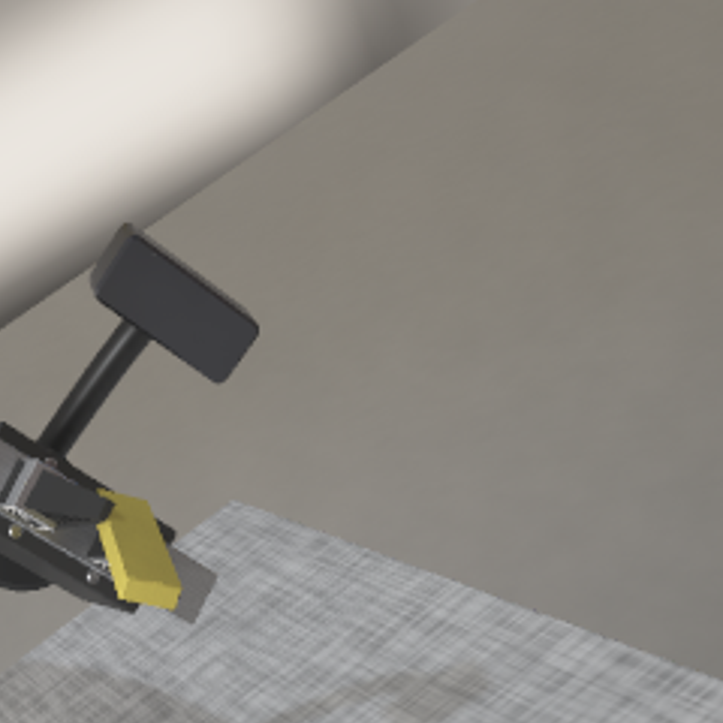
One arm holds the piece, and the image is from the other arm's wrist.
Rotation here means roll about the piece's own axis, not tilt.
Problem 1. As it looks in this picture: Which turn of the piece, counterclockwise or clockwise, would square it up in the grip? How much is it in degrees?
Clockwise, 18 degrees
